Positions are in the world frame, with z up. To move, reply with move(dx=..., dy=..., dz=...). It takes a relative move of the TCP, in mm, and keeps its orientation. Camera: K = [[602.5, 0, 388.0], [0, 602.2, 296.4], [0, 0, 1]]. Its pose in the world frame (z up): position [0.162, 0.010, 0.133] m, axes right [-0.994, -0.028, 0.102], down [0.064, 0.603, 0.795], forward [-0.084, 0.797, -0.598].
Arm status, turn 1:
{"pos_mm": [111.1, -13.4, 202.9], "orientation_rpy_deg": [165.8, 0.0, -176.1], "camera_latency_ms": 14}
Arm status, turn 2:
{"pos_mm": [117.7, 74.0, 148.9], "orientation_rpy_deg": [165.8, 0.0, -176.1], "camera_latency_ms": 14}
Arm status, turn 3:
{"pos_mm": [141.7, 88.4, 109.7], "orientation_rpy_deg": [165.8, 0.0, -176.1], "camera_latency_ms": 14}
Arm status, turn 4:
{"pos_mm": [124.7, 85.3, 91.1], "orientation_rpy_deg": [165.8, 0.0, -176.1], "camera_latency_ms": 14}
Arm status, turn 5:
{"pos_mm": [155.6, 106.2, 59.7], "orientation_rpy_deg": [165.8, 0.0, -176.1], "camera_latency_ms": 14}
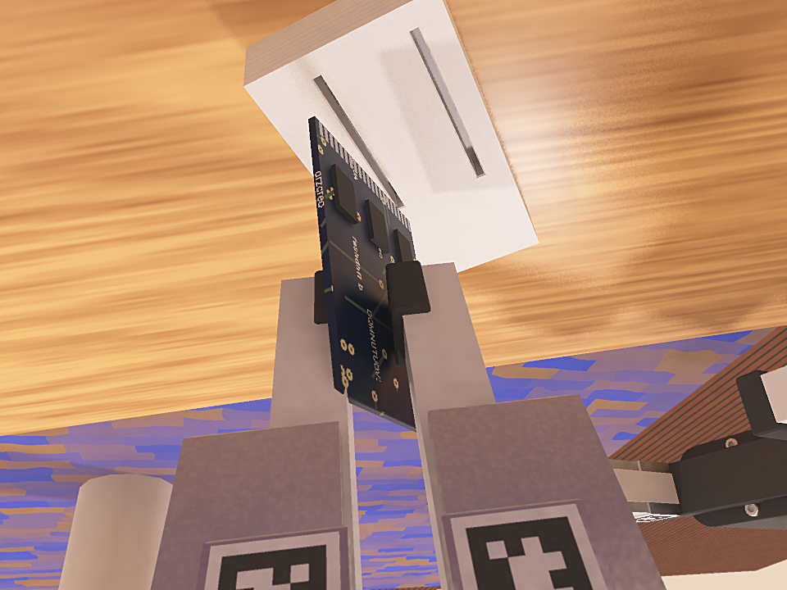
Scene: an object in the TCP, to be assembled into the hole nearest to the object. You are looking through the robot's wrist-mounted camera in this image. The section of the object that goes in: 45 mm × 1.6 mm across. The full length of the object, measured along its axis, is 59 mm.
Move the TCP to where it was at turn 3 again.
move(dx=-13.9, dy=-17.8, dz=50.0)
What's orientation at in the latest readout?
[165.8, 0.0, -176.1]
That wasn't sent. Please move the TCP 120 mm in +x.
move(dx=120.0, dy=0.0, dz=0.0)
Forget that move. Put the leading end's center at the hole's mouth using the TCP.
move(dx=-0.7, dy=2.5, dz=-12.2)
